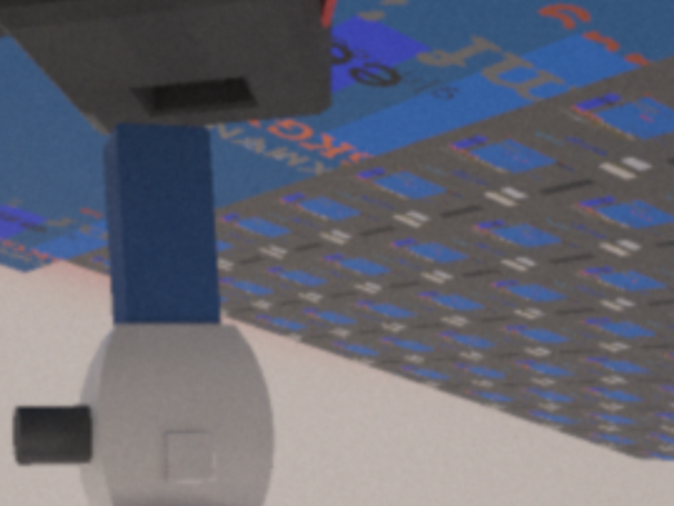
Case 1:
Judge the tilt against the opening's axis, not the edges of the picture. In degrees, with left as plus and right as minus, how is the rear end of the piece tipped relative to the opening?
-3.0°

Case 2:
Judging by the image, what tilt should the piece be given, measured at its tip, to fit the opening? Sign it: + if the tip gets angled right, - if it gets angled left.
3.0°

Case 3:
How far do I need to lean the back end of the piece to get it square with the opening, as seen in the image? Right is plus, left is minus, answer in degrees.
-3.0°

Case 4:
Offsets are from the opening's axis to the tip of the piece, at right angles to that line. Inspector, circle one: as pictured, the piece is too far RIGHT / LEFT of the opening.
Left

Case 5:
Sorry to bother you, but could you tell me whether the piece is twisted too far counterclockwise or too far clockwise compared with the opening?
Clockwise

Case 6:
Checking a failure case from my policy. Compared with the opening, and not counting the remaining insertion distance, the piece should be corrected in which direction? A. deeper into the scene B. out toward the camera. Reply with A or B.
A

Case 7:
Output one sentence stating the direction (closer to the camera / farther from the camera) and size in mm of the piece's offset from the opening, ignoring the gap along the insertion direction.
The piece is 2.2 mm closer to the camera.

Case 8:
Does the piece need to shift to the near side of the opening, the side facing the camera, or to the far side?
far

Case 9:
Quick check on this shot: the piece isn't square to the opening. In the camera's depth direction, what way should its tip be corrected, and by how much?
Toward the camera, 3.3°

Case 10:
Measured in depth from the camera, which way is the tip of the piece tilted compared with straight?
Away from the camera
